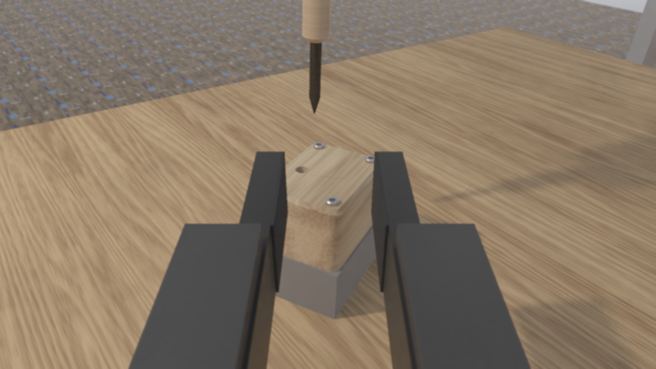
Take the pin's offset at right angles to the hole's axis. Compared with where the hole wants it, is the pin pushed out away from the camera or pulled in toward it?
Pushed out

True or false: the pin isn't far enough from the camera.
False

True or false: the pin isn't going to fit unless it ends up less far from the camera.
True

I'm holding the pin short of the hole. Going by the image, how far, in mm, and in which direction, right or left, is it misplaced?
4.9 mm, right

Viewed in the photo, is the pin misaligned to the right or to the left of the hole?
Right

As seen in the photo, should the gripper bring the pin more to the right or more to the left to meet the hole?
It should bring it more to the left.
